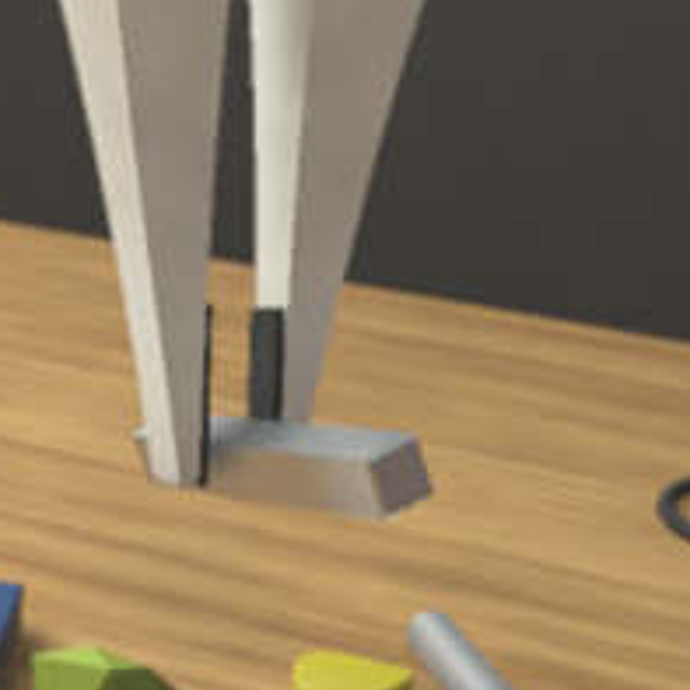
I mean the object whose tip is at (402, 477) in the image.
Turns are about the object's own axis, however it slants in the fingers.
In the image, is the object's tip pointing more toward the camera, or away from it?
Toward

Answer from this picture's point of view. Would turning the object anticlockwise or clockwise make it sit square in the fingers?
Clockwise

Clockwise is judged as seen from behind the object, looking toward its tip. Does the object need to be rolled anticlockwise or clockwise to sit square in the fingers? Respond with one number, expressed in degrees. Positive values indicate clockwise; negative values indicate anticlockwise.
-25

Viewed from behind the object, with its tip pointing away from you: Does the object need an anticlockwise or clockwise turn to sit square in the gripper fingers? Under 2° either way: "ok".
Anticlockwise

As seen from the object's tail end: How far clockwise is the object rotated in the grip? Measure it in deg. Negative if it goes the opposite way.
25
